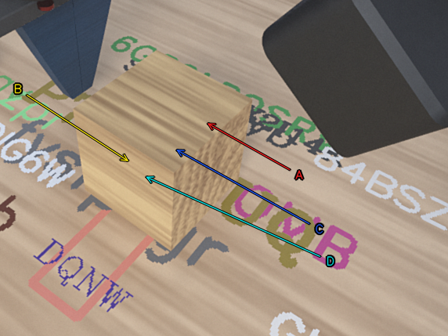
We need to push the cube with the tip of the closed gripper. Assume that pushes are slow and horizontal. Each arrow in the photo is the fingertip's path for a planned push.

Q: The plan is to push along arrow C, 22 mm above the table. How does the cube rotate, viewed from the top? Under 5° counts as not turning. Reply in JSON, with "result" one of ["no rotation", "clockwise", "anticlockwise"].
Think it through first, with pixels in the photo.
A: The push goes from (309, 223) to (177, 150).
In the photo, it goes mostly left.
The center of mass is at (163, 147). Projected to the push's height, it's at (163, 142).
The push's line passes through the center of mass.
Pushing left, through the center of mass, slides it with almost no turn.
Answer: {"result": "no rotation"}
